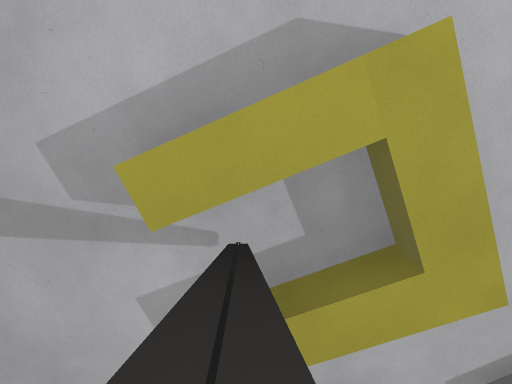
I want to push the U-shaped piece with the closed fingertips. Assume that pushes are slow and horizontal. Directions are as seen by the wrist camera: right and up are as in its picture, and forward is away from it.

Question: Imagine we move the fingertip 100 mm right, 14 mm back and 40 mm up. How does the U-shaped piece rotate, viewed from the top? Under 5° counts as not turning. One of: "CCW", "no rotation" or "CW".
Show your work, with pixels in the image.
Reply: The push goes from (238, 249) to (500, 151).
In the image, it goes mostly right.
The center of mass is at (337, 219). Projected to the push's height, it's at (334, 215).
The push's line passes through the center of mass.
Pushing right, through the center of mass, slides it with almost no turn.
Answer: no rotation
